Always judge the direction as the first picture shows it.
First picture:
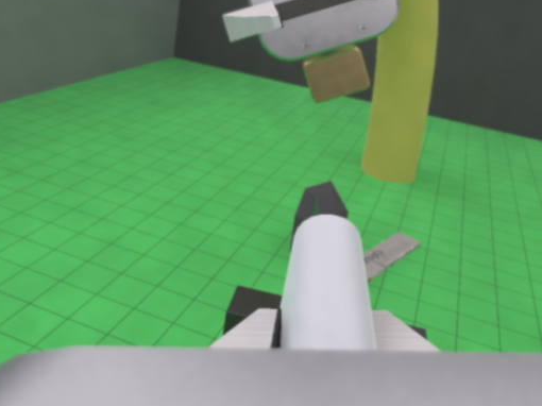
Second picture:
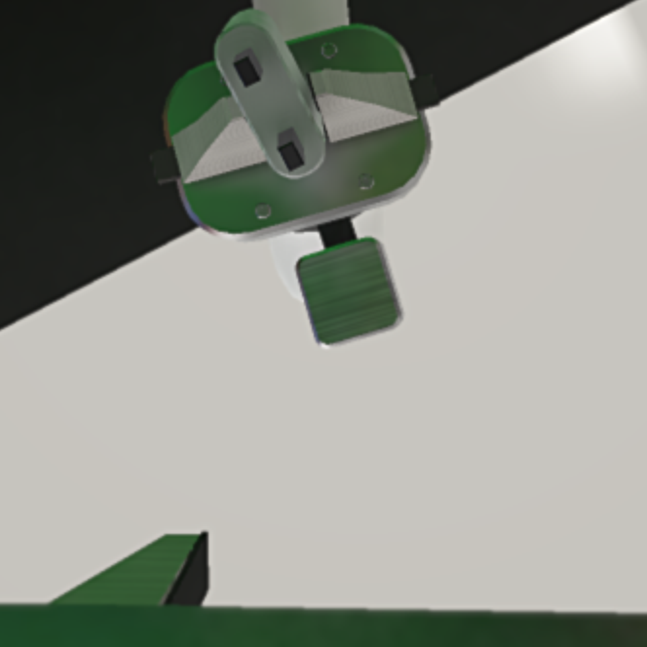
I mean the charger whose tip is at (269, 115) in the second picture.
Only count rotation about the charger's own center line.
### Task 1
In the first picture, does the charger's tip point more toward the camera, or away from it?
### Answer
Away

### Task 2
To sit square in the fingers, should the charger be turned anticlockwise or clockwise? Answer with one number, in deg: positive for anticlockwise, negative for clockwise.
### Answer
11

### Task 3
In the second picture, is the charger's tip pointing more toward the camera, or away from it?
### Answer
Toward
